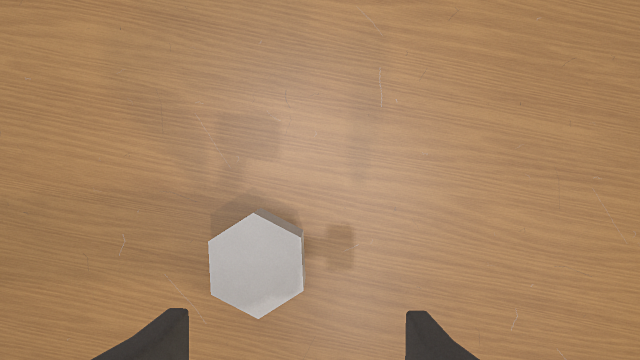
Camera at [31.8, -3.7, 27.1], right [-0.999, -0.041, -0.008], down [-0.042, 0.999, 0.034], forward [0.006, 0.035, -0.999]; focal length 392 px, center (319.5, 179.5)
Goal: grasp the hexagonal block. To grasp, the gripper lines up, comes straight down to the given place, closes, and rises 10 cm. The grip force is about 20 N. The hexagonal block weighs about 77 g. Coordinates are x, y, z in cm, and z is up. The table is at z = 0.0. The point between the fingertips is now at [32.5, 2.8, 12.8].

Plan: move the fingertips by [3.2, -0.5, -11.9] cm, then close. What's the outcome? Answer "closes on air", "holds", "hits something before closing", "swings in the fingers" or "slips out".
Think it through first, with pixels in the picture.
Open fingertips: [202, 252] and [320, 253]
Their height above the table: 0.9 cm
Way in: clear.
The fingers overlap it by 2.1 cm from their tips.
Width at the pads: 5.8 cm
Once gripped, the pads press on it head-on.
Weight: about 77 g
Center of mass: [259, 260], 0.4 cm horizontally from the middle of where it's gripped
The pads can hold that.
Answer: holds
